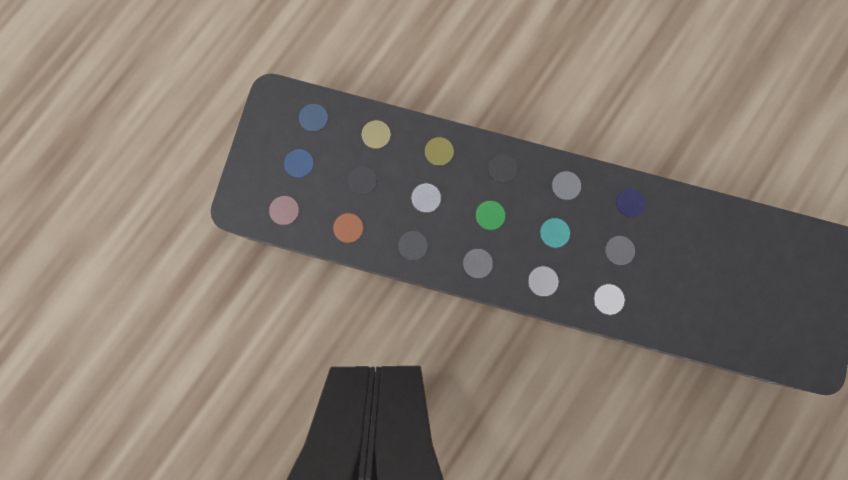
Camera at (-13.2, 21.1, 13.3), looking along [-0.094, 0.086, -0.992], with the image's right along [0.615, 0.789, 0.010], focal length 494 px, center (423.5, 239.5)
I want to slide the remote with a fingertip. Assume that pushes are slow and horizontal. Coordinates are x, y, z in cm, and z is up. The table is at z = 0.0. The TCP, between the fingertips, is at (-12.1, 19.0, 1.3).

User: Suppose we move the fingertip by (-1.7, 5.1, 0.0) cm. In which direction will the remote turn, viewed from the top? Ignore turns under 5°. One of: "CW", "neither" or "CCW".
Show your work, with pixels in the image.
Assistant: The push goes from (377, 395) to (500, 207).
In the image, it goes mostly up.
The center of mass is at (531, 233). Projected to the push's height, it's at (535, 230).
The push's line passes left of the center of mass.
Pushing up, left of the center of mass, turns it clockwise.
Answer: CW
